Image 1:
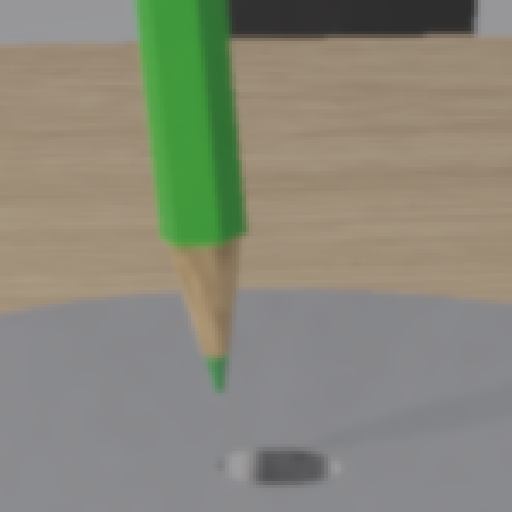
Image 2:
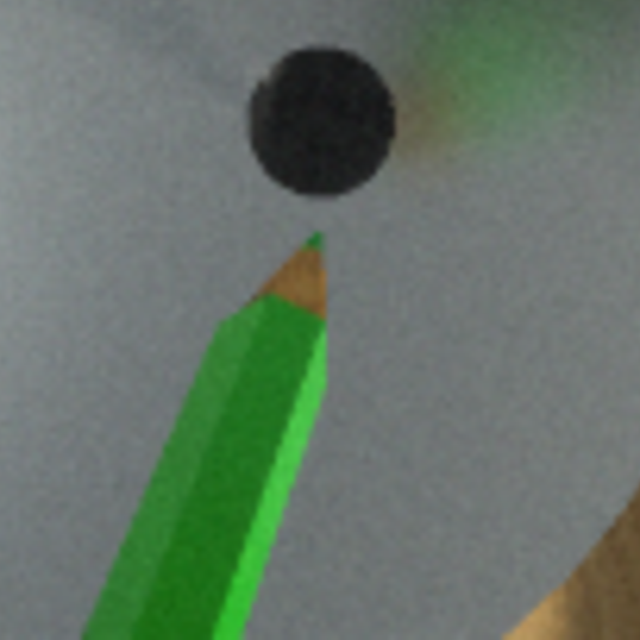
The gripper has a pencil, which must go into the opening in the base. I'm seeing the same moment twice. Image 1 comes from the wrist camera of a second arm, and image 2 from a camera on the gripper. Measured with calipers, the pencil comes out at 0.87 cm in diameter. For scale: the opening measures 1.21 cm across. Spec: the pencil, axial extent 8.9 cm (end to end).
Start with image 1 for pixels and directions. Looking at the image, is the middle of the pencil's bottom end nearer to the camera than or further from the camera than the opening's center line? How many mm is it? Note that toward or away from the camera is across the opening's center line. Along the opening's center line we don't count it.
nearer, 0.9 mm

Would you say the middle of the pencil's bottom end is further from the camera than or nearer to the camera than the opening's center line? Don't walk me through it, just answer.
nearer

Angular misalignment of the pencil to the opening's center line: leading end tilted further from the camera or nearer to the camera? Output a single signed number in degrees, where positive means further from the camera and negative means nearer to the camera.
2

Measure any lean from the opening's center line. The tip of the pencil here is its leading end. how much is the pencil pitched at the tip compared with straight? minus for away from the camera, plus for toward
-2°

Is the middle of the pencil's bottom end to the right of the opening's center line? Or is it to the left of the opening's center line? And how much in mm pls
left, 6.1 mm

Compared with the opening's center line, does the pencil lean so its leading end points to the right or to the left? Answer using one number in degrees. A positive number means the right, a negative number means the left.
7

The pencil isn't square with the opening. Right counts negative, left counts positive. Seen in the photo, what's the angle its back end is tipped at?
7°
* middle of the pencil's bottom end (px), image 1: (220, 390)
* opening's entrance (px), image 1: (279, 466)
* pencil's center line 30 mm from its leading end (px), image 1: (189, 91)
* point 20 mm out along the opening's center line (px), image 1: (283, 270)
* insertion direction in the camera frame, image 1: [-0.01, 0.92, 0.39]
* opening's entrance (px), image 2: (321, 122)
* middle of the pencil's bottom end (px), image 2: (317, 236)
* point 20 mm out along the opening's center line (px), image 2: (251, 221)
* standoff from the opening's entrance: 8.0 mm
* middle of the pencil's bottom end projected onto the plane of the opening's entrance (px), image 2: (342, 195)
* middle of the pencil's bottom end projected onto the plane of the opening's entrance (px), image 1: (218, 468)

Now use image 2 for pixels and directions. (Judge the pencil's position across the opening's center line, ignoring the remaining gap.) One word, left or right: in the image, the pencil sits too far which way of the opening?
right
